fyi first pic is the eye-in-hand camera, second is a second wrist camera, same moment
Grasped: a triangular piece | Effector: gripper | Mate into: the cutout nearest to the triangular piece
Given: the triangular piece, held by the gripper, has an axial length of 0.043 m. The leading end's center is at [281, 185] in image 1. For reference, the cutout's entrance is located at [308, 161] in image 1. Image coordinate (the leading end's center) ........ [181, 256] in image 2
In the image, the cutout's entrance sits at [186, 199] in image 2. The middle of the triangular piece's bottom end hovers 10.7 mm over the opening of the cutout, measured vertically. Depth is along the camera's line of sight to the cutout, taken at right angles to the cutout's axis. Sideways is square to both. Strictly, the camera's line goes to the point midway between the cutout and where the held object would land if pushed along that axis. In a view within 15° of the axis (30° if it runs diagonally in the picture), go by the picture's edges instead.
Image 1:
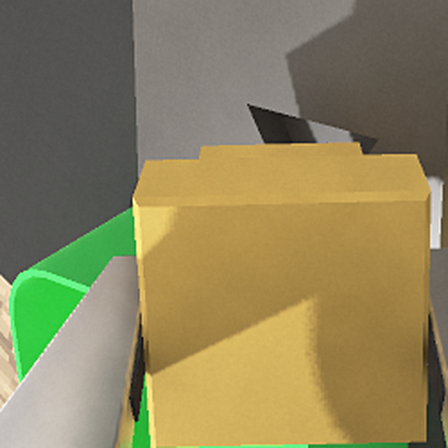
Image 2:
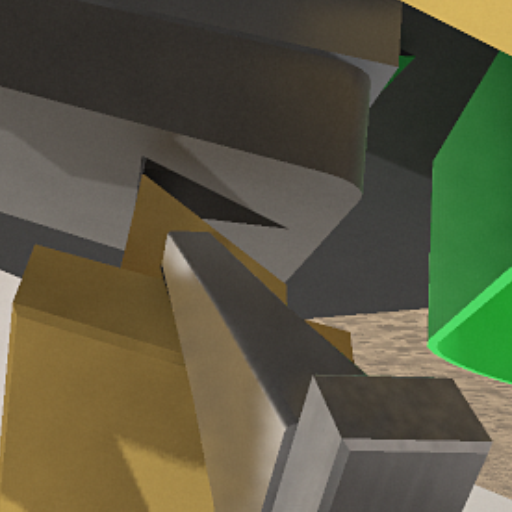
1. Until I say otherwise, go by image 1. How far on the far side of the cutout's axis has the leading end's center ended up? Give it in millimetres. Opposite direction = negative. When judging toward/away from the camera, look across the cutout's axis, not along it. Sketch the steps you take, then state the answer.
Image 1: leading end at [281, 185], cutout at [308, 161]
Image 2: leading end at [181, 256], cutout at [186, 199]
Let g be the gap along the axis, d the offset away from image 1's camera, and s the offset downward in image 1
s ≈ 0.7 mm
In image 1 it looks 7.3 mm out along the axis: 0.64 g + 0.77 d = 7.3
In image 2 it looks 10.1 mm out along the axis: 0.95 g + 0.23 d - 0.21 s = 10.1
Solving: g = 10.6 mm, d = 0.6 mm
So: +0.6
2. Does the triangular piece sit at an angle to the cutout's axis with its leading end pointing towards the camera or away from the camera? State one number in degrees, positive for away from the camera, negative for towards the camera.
+25
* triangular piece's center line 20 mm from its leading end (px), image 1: [282, 241]
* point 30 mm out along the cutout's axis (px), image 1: [223, 222]
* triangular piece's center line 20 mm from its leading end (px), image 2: [169, 341]
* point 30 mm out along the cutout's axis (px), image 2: [153, 366]
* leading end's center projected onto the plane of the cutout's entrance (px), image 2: [192, 201]
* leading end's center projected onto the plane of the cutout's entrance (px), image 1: [308, 166]
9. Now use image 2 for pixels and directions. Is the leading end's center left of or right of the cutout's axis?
right
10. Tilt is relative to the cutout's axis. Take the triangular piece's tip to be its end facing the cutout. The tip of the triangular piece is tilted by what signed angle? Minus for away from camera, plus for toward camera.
-34°
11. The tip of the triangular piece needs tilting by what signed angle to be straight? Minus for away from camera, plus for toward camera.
+34°
